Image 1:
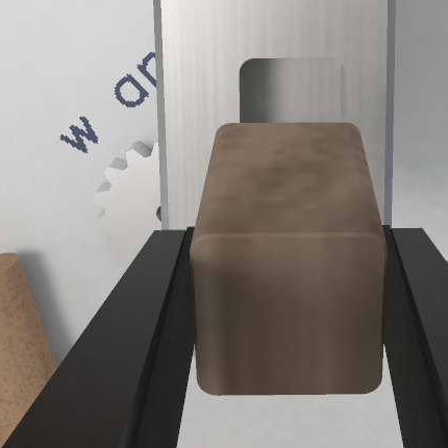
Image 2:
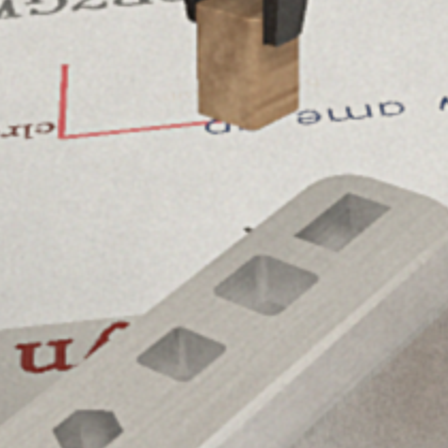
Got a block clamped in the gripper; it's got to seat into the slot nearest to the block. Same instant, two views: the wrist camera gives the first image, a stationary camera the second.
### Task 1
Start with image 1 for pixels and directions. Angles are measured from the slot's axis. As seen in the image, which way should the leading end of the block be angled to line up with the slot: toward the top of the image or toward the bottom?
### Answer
bottom
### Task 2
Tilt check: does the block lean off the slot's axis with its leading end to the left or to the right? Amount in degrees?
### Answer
left, 1°
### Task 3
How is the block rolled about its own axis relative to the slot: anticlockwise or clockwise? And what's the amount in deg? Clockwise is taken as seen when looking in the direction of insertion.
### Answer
0°
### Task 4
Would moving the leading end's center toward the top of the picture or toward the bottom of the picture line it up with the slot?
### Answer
down
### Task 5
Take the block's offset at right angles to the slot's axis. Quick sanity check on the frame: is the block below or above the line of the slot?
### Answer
Above
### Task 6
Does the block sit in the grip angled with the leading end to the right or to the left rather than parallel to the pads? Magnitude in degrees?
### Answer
0°
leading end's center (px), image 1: (288, 187)
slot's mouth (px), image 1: (292, 110)
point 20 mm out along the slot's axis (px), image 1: (292, 142)
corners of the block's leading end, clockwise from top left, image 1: (214, 122), (360, 121), (357, 248), (219, 249)
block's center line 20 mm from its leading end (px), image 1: (289, 300)
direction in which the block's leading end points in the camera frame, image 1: [-0.01, -0.32, 0.95]
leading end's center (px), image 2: (248, 111)
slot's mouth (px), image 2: (266, 284)
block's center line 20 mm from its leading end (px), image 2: (248, 14)
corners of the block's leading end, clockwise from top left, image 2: (193, 113), (242, 90), (302, 109), (254, 133)
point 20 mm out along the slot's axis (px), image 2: (258, 201)
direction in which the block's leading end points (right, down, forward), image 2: [0.00, 0.96, 0.29]
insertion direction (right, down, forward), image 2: [0.09, 0.91, 0.41]
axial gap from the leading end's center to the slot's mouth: 41 mm
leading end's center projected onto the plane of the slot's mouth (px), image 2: (265, 287)
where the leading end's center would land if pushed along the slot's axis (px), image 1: (290, 105)
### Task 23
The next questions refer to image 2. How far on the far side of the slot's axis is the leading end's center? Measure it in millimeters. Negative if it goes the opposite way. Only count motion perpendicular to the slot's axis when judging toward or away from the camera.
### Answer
-1
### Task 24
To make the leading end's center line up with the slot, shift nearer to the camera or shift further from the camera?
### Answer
further
